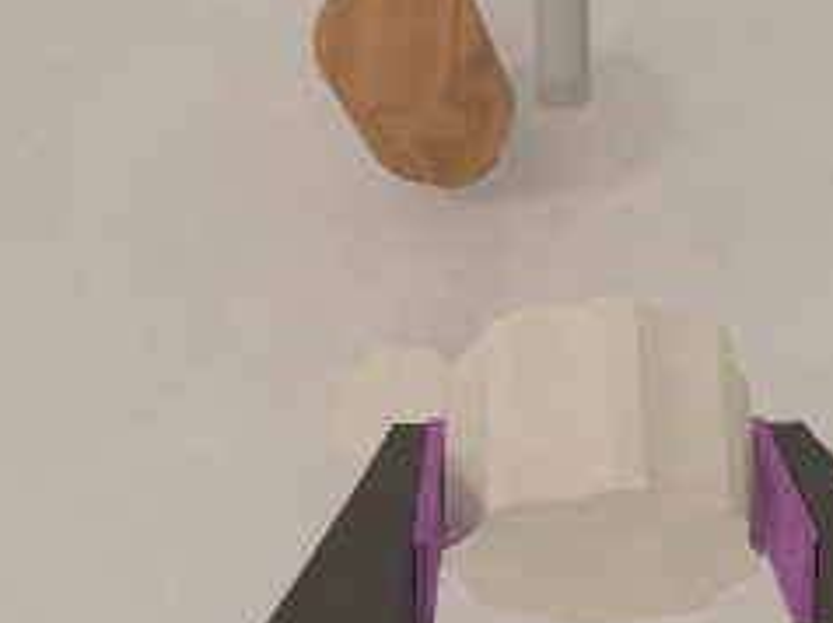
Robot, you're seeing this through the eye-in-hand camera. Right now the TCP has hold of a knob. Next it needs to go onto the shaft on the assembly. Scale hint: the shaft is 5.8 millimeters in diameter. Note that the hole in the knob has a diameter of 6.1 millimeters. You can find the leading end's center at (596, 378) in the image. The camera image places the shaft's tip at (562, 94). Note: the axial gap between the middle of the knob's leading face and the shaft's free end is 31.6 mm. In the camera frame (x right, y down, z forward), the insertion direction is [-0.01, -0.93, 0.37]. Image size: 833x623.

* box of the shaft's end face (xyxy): [534, 80, 591, 108]
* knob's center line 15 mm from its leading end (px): (602, 525)
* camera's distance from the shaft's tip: 16.8 cm
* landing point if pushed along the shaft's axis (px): (589, 80)
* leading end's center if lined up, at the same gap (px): (568, 389)
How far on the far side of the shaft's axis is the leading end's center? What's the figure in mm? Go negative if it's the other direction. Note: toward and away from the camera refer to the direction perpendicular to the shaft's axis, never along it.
-2.8
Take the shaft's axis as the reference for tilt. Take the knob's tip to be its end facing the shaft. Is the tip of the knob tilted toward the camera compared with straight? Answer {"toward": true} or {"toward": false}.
{"toward": false}
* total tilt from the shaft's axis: 11 degrees
